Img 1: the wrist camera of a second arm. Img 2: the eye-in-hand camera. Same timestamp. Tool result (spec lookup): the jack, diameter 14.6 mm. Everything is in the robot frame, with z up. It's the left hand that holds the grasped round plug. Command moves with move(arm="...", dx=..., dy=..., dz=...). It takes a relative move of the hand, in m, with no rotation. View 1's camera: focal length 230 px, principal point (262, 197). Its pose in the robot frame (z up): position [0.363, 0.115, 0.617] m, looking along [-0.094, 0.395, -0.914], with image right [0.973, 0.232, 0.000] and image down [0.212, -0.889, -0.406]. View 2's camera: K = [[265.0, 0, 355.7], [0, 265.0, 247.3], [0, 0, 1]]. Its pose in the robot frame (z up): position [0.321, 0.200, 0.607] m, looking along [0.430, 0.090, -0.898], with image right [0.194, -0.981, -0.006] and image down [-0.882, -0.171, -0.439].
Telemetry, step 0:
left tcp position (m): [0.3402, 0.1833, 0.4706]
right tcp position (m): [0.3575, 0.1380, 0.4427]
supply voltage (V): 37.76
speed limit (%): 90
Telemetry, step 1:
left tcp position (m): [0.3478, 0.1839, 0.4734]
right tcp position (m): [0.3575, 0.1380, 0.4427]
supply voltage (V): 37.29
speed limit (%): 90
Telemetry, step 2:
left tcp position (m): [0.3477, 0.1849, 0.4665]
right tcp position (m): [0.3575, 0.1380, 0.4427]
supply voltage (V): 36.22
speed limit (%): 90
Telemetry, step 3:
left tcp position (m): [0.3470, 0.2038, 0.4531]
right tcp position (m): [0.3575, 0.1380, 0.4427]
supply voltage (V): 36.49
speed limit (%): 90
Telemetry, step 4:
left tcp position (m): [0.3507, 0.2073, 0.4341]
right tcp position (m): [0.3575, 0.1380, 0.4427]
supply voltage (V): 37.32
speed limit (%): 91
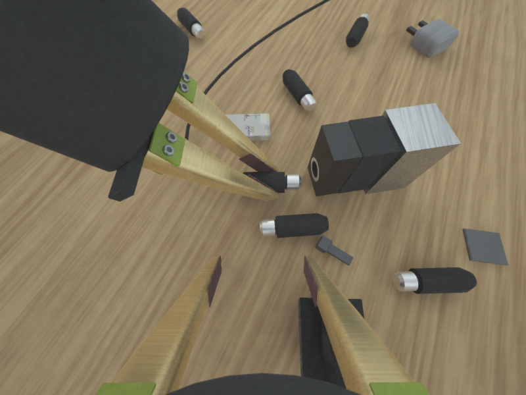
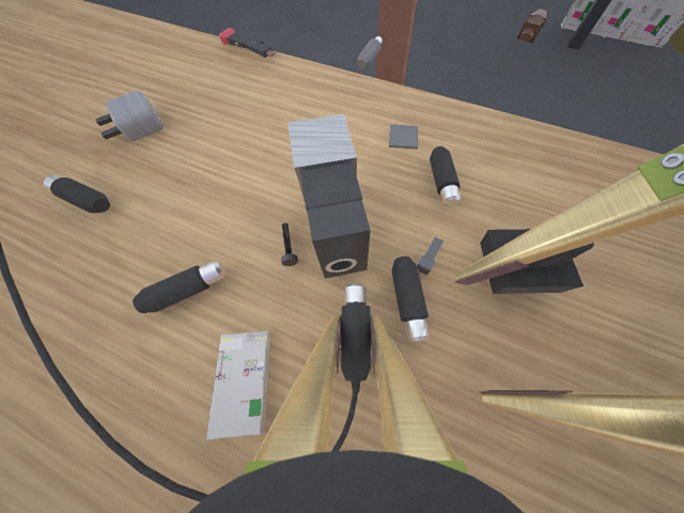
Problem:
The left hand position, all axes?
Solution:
[0.3507, 0.2073, 0.4341]
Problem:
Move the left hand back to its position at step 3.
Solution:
move(arm="left", dx=-0.0037, dy=-0.0035, dz=0.0190)
